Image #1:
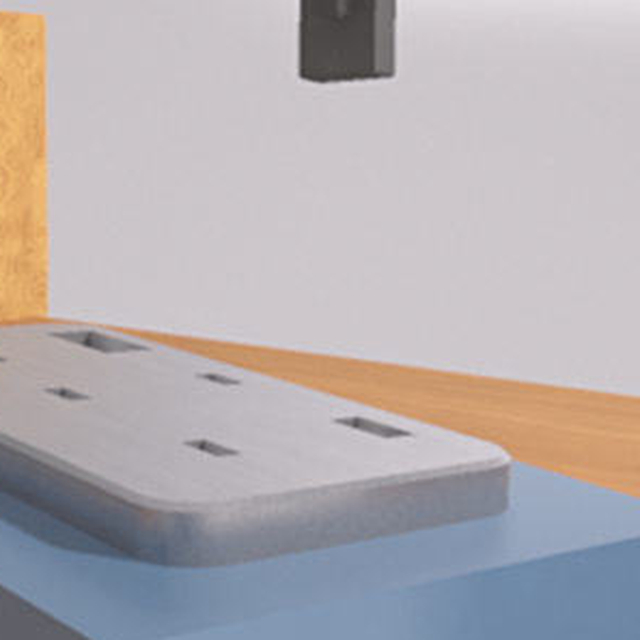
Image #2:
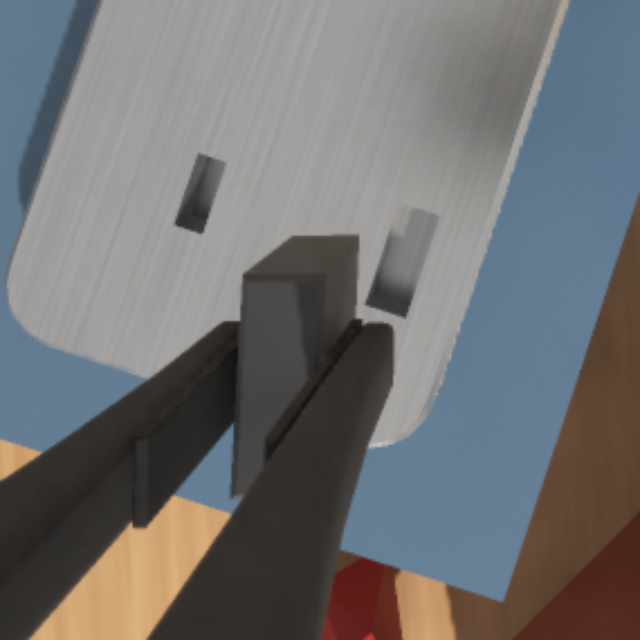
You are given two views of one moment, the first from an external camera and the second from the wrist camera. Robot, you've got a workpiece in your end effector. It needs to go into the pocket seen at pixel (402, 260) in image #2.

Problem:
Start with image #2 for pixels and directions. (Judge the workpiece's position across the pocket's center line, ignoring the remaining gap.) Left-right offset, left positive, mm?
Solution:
-5.3 mm

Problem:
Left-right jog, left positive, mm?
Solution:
5.3 mm

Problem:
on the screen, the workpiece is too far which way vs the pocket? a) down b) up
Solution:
b

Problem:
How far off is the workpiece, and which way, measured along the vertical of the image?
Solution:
12.6 mm toward the top

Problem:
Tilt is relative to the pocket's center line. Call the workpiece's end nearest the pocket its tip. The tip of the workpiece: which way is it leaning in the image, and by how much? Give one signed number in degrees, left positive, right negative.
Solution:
7°

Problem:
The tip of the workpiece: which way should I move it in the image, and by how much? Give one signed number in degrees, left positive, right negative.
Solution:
-7°

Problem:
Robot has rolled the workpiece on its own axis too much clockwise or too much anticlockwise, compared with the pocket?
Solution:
anticlockwise

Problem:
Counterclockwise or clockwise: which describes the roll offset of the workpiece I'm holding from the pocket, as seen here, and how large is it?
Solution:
Counterclockwise, 17°.
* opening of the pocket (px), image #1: (371, 427)
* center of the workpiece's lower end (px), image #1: (346, 78)
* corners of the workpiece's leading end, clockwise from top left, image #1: (302, 79), (373, 73), (391, 77), (320, 83)
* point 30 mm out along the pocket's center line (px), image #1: (377, 279)
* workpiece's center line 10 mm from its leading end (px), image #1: (347, 27)
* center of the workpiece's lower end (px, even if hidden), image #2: (323, 321)
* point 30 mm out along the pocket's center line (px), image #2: (360, 317)
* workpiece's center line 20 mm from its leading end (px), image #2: (285, 375)
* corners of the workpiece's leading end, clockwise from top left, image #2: (299, 240), (354, 239), (347, 404), (290, 405)
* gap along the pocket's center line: 68.3 mm
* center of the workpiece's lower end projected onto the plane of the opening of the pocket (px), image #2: (432, 189)
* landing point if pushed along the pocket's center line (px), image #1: (335, 414)
